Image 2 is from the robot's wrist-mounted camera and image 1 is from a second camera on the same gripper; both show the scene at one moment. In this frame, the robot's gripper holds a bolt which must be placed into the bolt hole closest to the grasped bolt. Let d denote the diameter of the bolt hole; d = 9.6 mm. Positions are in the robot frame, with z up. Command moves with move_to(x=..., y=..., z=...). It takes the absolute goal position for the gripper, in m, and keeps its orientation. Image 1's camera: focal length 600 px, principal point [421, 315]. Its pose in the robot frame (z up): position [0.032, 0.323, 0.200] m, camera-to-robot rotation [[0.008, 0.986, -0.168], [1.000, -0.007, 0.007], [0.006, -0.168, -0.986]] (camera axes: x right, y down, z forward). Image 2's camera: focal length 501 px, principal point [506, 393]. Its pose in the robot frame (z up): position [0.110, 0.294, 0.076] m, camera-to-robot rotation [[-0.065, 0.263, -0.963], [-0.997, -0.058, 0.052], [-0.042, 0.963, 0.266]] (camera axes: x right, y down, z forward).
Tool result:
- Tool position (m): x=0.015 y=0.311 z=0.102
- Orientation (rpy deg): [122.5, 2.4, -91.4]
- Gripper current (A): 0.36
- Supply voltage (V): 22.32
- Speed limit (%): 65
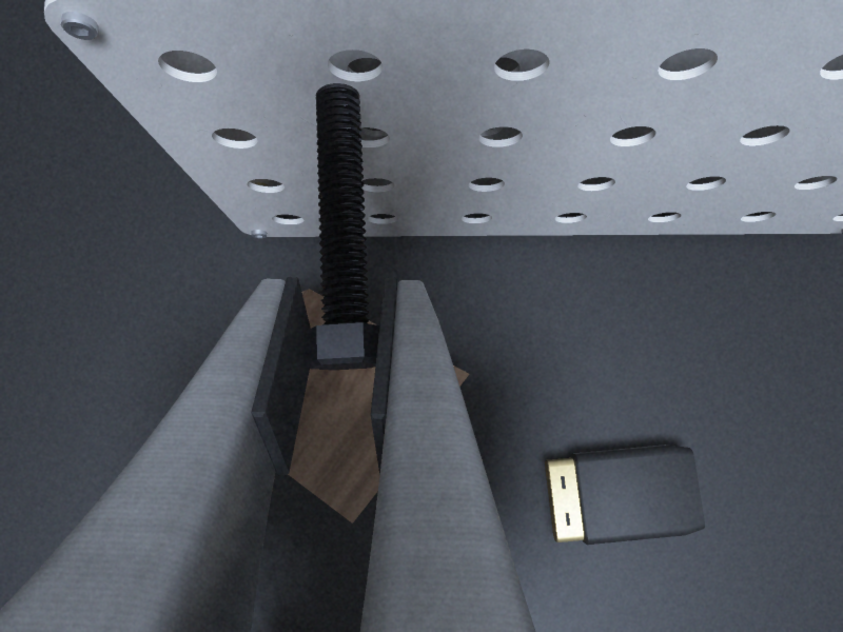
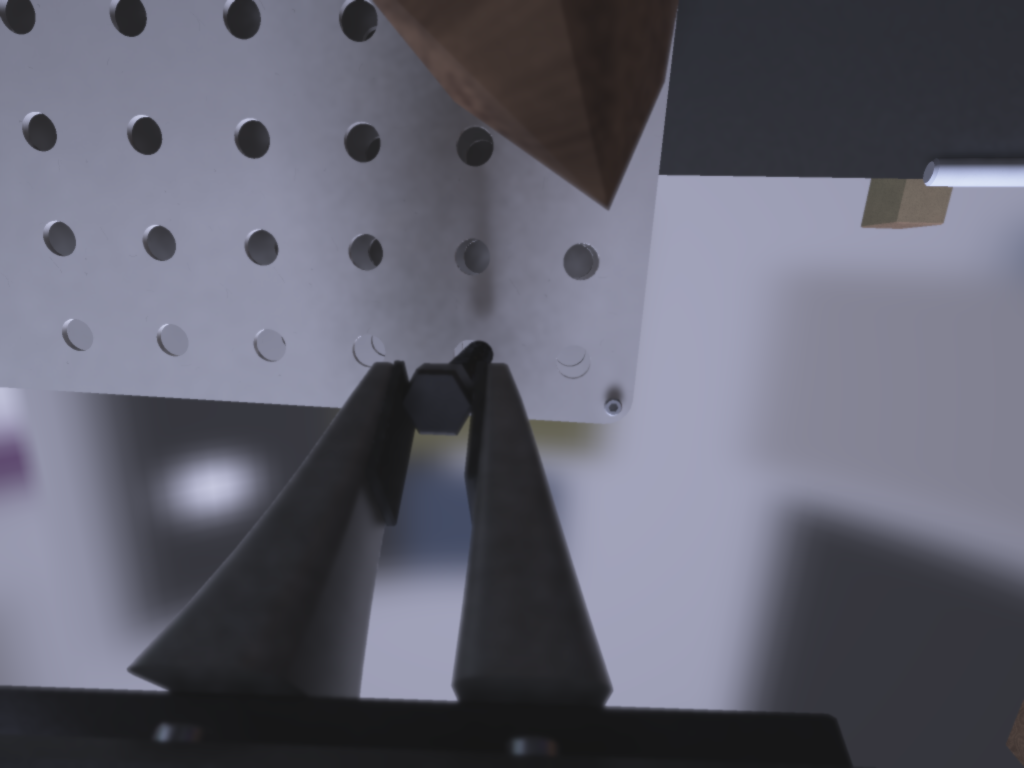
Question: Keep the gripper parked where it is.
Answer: move_to(x=0.015, y=0.311, z=0.102)
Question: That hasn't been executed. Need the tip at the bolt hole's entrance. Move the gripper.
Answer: move_to(x=0.011, y=0.314, z=0.104)
